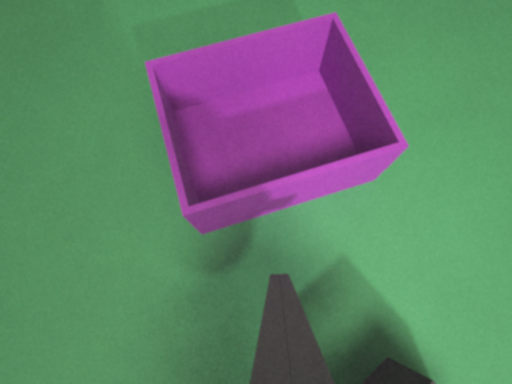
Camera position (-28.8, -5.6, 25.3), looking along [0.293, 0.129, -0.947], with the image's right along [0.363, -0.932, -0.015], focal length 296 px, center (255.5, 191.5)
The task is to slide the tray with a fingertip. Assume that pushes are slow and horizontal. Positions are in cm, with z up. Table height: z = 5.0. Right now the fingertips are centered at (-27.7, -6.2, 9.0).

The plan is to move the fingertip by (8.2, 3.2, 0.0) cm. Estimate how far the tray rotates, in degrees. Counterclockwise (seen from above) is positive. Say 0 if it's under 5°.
0

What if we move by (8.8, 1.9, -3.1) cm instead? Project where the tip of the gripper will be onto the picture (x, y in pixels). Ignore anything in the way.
(293, 150)
